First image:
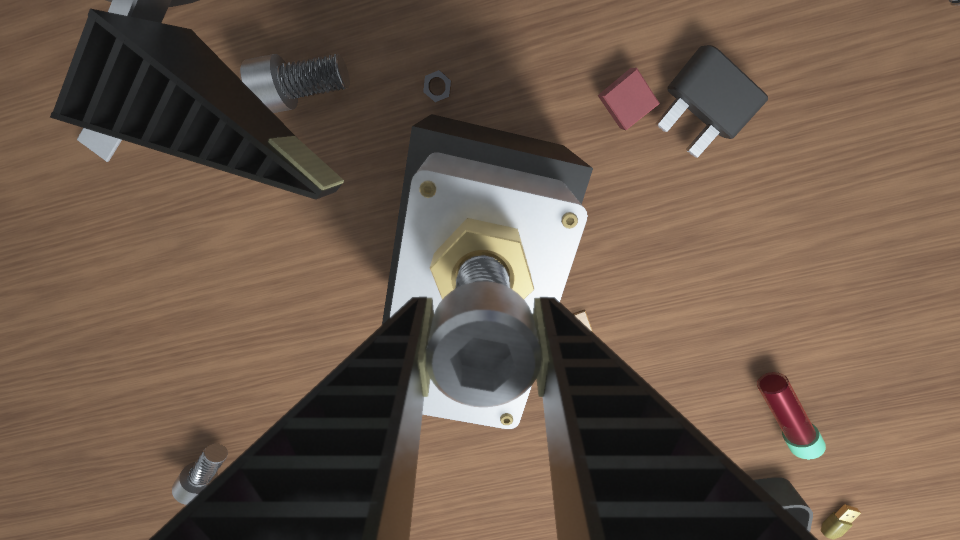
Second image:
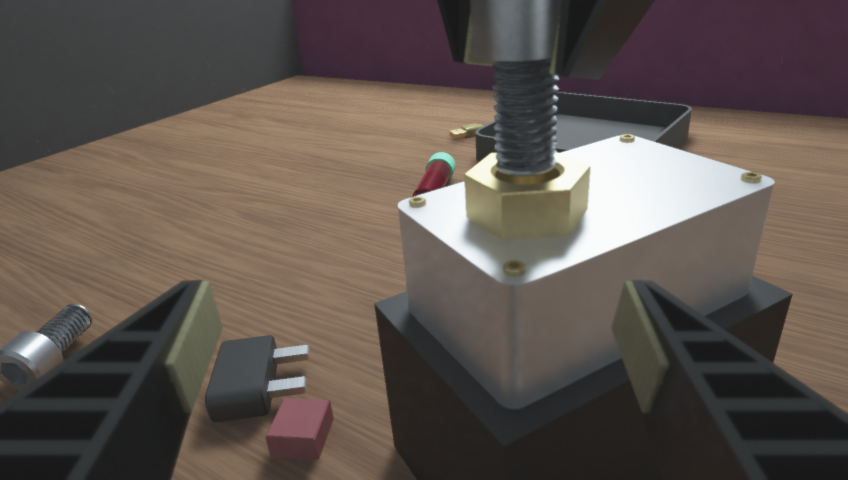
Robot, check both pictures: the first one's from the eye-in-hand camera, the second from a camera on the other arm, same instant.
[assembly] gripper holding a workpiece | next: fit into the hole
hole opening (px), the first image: (482, 279)
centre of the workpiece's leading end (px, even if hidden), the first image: (482, 278)
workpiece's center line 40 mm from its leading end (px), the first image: (483, 352)
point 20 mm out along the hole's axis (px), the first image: (482, 310)
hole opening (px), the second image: (527, 169)
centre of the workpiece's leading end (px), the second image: (525, 165)
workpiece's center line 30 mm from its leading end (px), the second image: (525, 46)
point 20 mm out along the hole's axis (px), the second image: (528, 93)
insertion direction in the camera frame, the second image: [0.08, 0.87, 0.48]
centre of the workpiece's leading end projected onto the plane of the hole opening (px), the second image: (525, 170)
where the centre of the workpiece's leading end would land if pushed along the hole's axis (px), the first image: (482, 276)
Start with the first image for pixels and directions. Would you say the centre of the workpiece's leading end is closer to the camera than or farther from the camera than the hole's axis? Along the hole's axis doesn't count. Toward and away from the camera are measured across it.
closer
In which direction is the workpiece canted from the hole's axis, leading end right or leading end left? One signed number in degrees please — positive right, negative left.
0
